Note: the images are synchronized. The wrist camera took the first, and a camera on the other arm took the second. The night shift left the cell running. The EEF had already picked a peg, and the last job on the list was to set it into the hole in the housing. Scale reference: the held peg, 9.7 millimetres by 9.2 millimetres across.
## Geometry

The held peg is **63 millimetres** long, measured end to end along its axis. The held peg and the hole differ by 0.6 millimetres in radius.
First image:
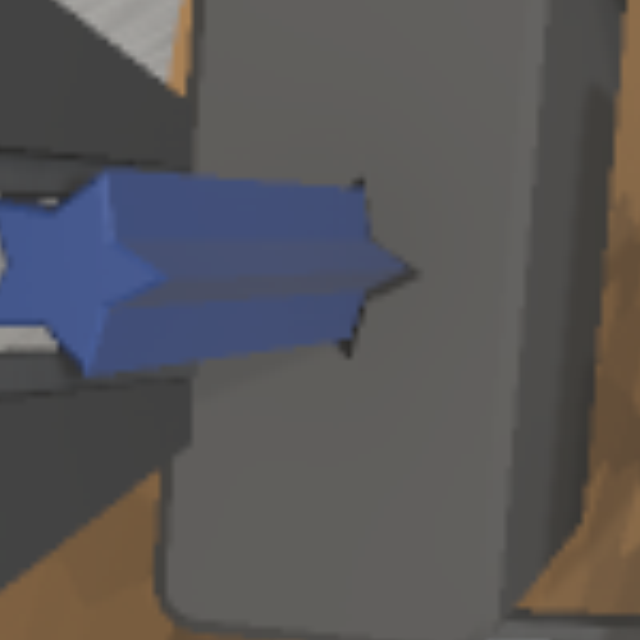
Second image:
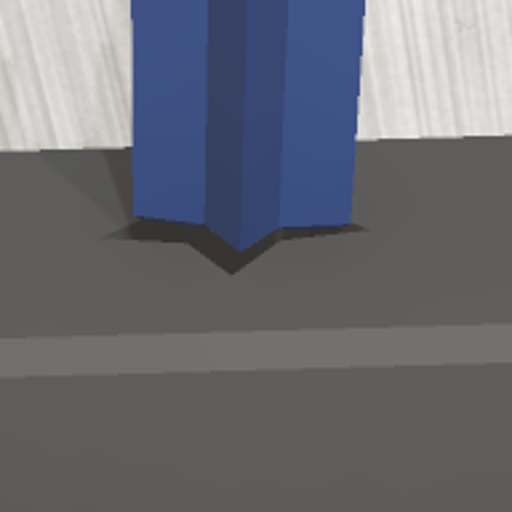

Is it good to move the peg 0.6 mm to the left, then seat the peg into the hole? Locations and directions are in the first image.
Not yet. Swing the peg's tail end 4 degrees toward the bottom of the picture, pivoting on its tip. Then make that move, and push it straight in.
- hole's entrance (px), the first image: [326, 266]
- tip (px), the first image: [333, 261]
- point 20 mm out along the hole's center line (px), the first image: [259, 294]
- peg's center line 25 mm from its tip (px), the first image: [246, 264]
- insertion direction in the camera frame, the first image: [0.13, -0.10, 0.99]
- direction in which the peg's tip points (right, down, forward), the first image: [0.13, -0.02, 0.99]
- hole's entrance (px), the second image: [235, 216]
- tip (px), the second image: [242, 212]
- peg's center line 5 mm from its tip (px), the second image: [245, 103]
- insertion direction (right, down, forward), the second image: [0.03, 0.81, 0.59]
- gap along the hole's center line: 0.4 mm
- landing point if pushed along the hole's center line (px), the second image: [243, 221]
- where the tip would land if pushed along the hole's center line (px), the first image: [334, 261]
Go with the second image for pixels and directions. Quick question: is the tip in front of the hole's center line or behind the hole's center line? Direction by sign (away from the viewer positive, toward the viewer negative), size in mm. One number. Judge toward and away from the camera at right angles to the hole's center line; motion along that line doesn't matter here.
-0.5
